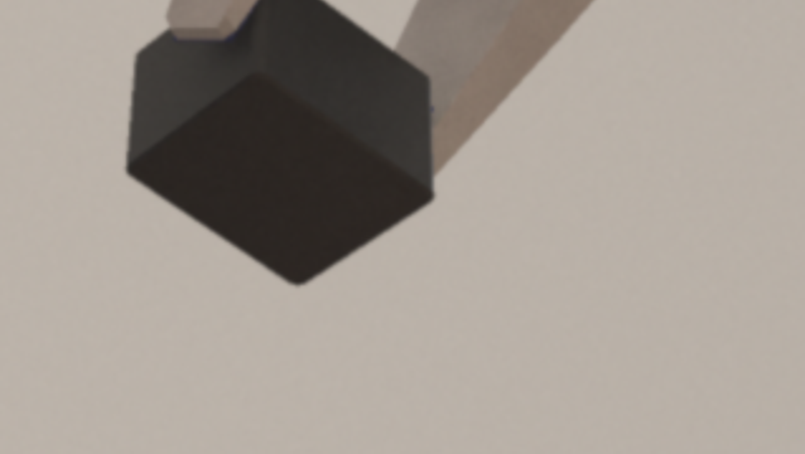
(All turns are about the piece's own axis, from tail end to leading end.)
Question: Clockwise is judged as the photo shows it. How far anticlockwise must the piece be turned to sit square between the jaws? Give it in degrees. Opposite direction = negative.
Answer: -18
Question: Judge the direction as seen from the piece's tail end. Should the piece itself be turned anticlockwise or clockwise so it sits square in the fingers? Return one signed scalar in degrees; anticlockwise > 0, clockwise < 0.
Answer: 18
